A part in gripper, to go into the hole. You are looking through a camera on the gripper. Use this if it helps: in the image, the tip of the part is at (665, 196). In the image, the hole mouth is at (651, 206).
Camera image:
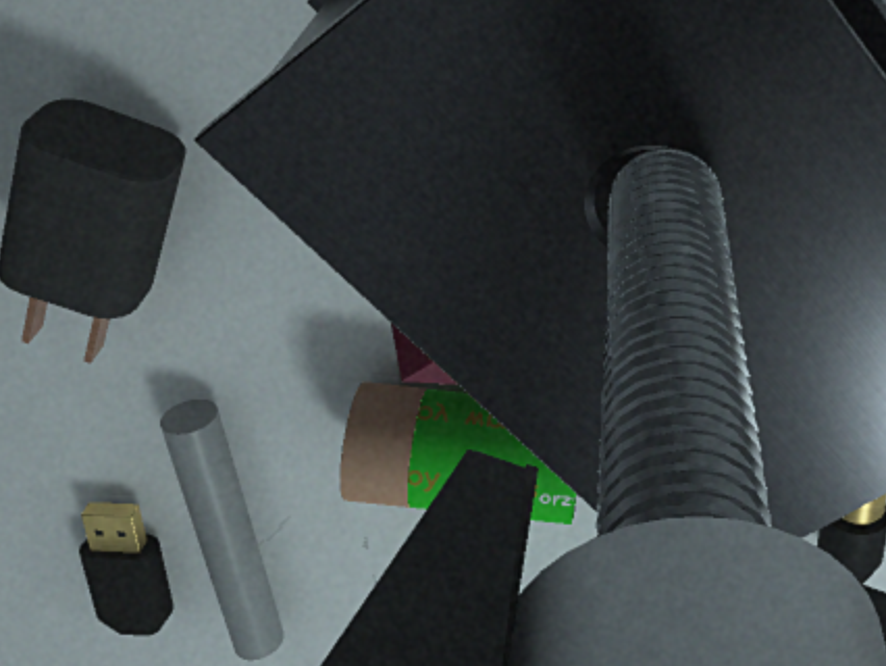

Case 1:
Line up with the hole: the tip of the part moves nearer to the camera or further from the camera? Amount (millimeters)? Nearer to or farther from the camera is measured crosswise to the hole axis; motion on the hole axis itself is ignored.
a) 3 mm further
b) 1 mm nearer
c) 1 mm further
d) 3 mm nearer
a

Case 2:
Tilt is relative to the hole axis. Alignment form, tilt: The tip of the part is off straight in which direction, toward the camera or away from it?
The tip is off straight by 2° away from the camera.

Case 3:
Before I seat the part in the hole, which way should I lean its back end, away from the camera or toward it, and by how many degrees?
Away from the camera, by 2 degrees.

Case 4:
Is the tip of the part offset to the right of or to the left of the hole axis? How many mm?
right, 2 mm

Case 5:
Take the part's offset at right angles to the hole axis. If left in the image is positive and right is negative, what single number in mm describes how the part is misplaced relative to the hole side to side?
-2 mm

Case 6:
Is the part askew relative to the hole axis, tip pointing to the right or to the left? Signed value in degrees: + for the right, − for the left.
-2

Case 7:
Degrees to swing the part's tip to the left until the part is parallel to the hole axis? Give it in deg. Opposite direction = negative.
-2
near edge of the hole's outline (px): (653, 153)
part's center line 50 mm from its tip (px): (677, 418)
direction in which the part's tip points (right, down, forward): [-0.04, -0.48, 0.88]
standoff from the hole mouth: 2 mm
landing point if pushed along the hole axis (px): (665, 188)
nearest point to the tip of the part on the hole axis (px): (651, 214)
